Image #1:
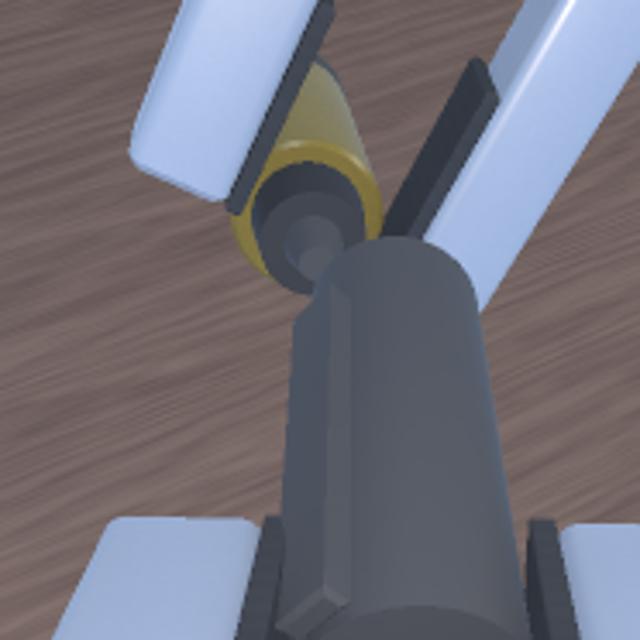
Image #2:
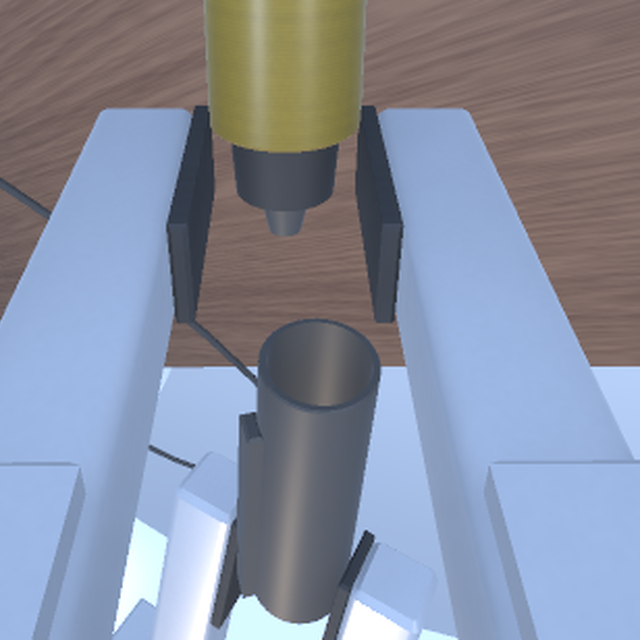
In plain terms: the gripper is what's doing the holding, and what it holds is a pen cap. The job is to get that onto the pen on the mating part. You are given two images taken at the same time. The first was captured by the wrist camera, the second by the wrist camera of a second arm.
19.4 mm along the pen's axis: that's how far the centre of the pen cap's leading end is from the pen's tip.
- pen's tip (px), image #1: [317, 264]
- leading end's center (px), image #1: [394, 313]
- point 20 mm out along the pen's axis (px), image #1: [332, 335]
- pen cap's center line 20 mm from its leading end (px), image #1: [399, 419]
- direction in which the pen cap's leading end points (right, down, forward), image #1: [-0.04, -0.66, 0.75]
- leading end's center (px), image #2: [319, 361]
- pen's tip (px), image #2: [285, 228]
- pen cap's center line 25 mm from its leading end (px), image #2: [308, 469]
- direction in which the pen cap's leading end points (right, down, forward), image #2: [0.05, -0.85, -0.52]
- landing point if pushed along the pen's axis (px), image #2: [322, 246]
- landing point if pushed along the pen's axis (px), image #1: [372, 246]
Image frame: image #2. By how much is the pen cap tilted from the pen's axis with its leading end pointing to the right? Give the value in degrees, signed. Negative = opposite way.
3
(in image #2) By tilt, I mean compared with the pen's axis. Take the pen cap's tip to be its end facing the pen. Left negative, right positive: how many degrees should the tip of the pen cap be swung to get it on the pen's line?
-3°
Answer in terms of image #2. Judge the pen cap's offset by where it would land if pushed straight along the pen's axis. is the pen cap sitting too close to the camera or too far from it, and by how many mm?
too close to the camera, 4.5 mm
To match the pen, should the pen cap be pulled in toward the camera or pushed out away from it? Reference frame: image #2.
Pushed out
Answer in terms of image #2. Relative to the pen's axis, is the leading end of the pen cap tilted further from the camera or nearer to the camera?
nearer
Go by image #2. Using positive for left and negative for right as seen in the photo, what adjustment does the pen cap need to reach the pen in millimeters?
+5.1 mm
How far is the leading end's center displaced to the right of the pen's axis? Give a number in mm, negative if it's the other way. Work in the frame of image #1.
6.8
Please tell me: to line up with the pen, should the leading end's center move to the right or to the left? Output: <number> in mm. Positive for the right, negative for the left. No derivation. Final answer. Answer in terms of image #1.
-6.8
